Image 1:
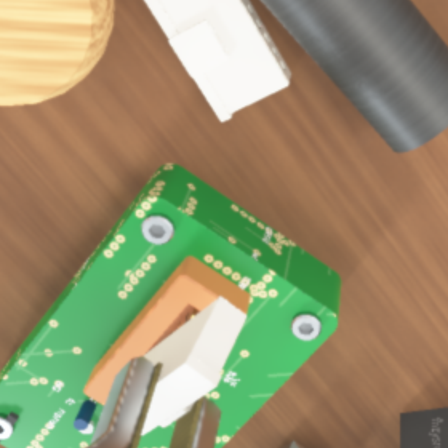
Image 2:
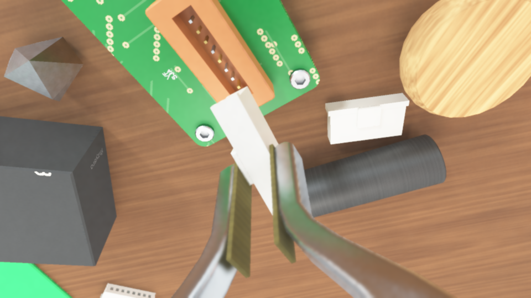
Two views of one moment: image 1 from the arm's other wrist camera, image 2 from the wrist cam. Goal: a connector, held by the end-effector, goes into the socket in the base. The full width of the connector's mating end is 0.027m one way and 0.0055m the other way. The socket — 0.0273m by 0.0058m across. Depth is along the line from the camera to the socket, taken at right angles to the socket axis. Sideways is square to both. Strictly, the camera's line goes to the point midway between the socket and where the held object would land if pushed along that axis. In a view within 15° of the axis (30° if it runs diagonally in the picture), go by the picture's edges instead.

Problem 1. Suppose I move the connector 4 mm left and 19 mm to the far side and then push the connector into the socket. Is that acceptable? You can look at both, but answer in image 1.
No. Tilt the connector's back end 8 degrees right and 17 degrees to the near side, pivoting on its leading end. Turn it 3 degrees counterclockwise, as seen from its back end. Then make that move, and slide it straight in.

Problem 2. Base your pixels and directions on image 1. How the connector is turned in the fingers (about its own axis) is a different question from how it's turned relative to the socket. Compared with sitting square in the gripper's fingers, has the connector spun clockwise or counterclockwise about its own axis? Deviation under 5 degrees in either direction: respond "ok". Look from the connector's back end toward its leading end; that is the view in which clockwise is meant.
ok
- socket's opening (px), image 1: [162, 356]
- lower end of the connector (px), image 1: [192, 336]
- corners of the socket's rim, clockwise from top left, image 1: [188, 303], [214, 319], [137, 405], [113, 390]
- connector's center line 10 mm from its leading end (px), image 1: [168, 381]
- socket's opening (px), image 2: [215, 58]
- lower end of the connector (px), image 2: [263, 139]
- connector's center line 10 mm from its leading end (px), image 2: [260, 153]
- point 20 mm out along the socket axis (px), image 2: [208, 94]
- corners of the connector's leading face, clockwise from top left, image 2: [227, 96], [247, 85], [297, 179], [278, 187]
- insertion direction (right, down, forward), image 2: [-0.06, -0.59, 0.81]
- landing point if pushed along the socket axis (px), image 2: [261, 108]
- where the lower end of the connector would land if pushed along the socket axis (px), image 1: [208, 287]

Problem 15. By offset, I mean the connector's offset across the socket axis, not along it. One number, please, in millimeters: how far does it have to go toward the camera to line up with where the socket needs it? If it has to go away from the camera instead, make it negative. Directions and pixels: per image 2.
+14 mm

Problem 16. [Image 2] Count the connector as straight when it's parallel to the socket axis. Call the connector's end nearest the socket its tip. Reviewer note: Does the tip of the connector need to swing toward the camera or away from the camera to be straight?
The tip needs to swing 16° toward the camera.

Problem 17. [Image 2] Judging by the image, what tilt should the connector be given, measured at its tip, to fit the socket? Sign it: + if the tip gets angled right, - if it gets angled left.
-8°

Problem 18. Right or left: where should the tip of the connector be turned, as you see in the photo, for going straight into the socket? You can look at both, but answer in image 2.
left

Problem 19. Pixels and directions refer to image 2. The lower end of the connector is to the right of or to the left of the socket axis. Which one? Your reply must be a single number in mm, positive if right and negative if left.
13
